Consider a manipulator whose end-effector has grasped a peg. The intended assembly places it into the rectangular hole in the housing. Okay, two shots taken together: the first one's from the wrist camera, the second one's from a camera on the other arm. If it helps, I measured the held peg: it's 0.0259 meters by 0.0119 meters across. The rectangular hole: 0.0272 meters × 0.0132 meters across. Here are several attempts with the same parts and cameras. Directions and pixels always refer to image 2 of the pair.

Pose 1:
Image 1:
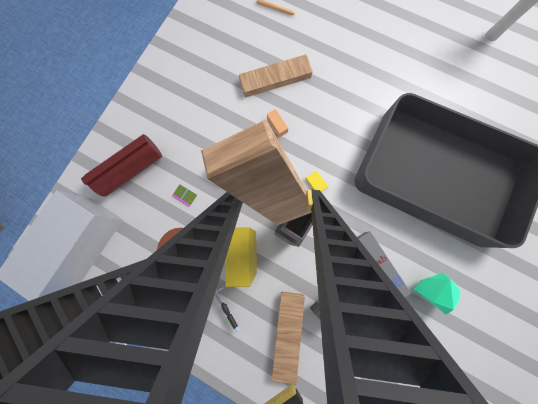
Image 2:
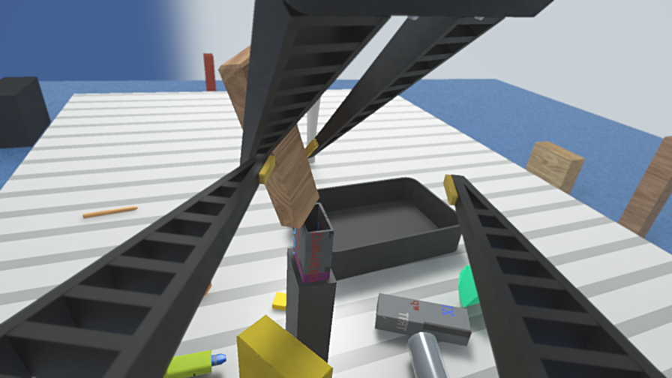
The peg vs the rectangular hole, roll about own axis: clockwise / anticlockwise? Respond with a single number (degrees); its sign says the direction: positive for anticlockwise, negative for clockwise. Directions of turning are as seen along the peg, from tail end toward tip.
-39.1
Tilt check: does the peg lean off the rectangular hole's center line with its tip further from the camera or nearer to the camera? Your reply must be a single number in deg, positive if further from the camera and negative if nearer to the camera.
+7.9
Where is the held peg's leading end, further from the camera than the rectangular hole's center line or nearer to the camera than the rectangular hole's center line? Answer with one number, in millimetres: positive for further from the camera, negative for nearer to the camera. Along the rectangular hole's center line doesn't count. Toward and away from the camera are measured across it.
-3.7
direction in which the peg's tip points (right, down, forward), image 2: [0.20, 0.78, 0.60]

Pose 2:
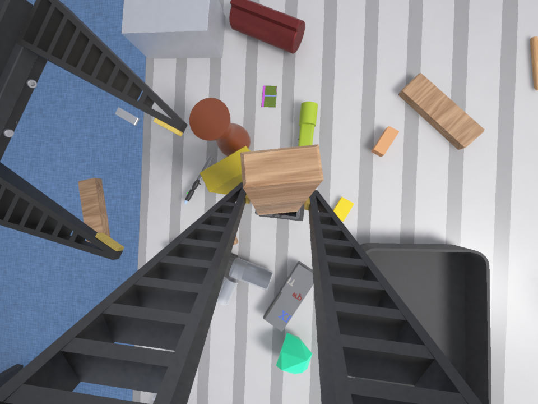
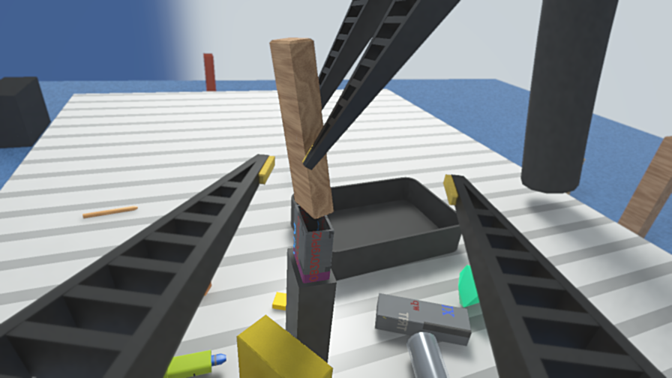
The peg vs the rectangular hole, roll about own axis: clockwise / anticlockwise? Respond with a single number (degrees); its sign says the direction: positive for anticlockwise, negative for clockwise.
+12.1
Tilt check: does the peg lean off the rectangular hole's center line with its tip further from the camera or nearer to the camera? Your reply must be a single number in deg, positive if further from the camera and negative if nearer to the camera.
-3.6
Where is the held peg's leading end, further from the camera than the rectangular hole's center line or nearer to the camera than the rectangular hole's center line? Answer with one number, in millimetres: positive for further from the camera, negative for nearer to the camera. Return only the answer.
+0.2
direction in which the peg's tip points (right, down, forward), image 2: [0.10, 0.89, 0.44]
